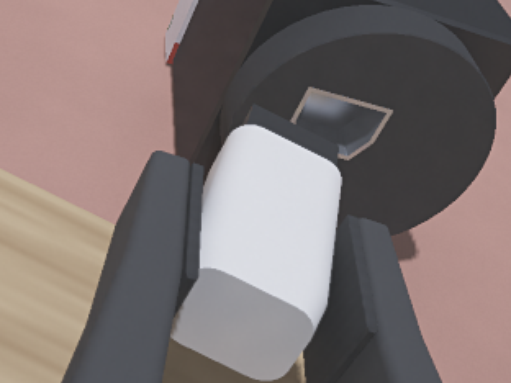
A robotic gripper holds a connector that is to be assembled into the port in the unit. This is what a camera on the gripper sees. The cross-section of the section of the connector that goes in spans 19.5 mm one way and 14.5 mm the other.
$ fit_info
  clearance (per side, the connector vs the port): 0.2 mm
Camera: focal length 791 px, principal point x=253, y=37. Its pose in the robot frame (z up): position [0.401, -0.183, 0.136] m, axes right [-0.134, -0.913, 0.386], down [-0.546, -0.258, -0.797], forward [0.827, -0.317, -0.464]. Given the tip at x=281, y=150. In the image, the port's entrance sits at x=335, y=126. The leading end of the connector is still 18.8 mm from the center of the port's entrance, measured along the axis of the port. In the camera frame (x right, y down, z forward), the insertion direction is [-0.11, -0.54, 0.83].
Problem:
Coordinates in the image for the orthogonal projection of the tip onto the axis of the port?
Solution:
x=353, y=181

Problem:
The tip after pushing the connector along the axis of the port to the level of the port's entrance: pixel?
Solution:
x=269, y=95

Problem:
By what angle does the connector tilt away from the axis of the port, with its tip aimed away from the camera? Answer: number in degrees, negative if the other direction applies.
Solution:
12

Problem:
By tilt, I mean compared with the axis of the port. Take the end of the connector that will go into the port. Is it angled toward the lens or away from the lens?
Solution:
Away from the lens

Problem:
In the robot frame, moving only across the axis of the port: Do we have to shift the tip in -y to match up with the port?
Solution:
yes

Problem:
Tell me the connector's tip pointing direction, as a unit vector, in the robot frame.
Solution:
[0.94, -0.33, -0.02]

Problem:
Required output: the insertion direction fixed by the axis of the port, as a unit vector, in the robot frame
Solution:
[1.00, -0.02, 0.00]

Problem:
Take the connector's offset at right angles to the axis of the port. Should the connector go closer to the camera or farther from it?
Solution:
Farther

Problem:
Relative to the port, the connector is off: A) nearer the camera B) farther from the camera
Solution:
A

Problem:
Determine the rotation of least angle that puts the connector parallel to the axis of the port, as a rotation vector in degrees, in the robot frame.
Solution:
[0, -1, 18]

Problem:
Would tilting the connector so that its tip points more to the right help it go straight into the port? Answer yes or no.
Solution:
no

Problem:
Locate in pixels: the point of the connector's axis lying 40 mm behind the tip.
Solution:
x=247, y=283
